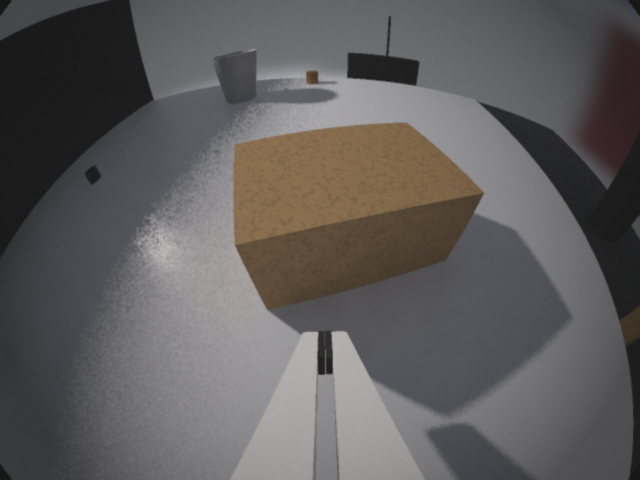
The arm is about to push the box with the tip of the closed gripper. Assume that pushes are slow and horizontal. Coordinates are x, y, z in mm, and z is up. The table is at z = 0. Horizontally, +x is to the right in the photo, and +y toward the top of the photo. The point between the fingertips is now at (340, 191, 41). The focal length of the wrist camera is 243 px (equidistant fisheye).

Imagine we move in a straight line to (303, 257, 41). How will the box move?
It slides, and turns clockwise by about 25° (seen from above).
